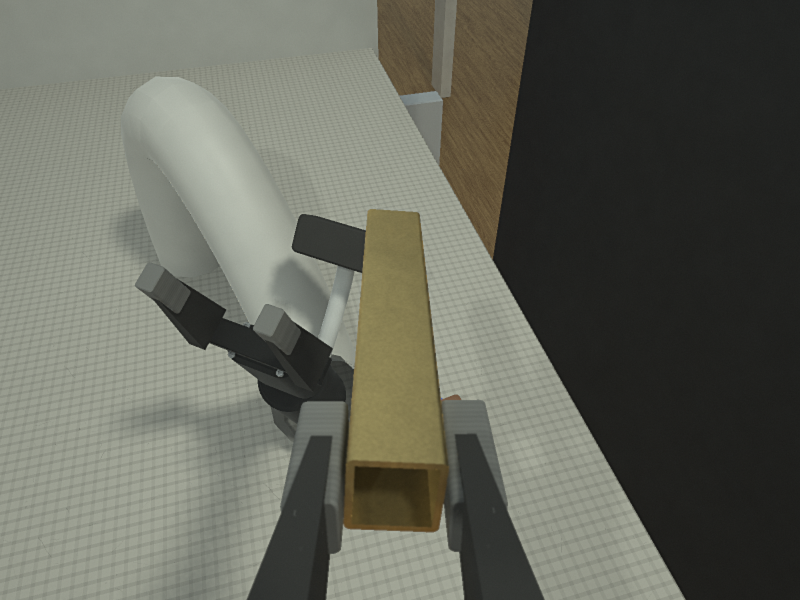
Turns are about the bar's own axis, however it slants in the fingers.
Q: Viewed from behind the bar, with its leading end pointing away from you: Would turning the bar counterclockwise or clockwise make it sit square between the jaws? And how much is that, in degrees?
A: 5° counterclockwise
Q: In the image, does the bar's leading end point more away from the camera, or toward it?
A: Away
